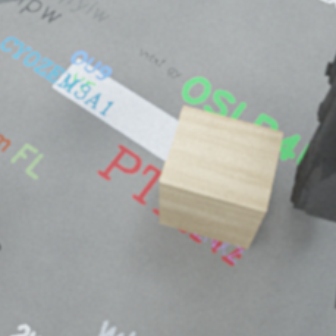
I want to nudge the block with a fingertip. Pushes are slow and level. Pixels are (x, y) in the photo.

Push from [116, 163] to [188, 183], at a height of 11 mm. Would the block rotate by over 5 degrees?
No.
